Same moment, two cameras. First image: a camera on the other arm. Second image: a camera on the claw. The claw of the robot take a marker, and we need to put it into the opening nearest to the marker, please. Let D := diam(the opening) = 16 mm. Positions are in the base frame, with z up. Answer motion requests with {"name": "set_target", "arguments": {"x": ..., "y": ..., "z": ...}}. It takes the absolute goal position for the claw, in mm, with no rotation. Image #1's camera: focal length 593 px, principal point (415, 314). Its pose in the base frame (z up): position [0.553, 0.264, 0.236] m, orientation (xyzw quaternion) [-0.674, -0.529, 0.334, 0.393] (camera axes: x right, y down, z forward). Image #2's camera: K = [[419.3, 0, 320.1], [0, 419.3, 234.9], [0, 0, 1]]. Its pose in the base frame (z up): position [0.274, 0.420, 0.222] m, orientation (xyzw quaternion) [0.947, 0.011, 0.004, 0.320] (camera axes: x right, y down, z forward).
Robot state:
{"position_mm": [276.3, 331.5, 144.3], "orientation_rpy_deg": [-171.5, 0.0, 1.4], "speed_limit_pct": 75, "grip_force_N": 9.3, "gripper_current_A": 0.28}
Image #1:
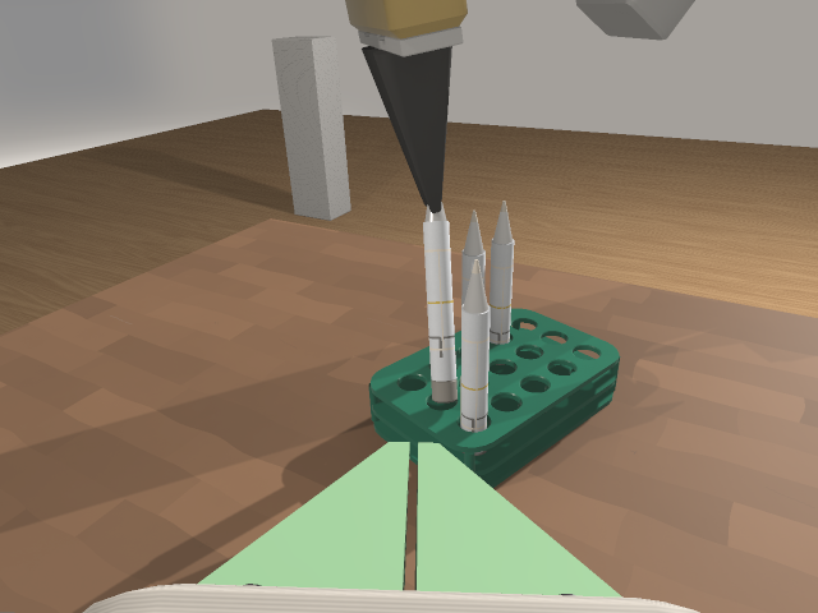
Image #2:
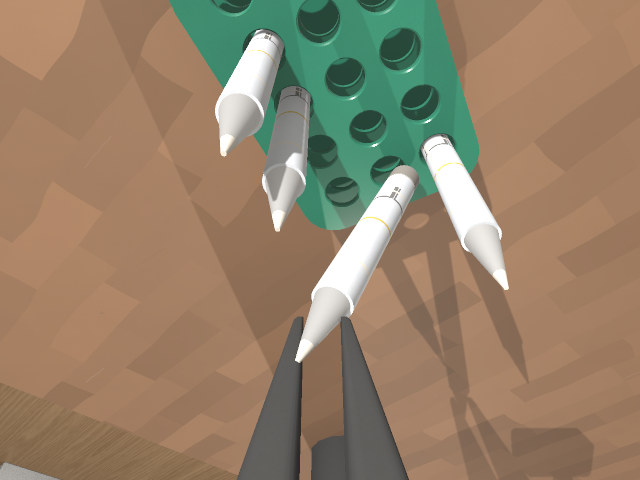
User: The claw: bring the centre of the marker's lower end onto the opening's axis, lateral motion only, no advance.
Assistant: {"name": "set_target", "arguments": {"x": 269.4, "y": 331.4, "z": 144.3}}
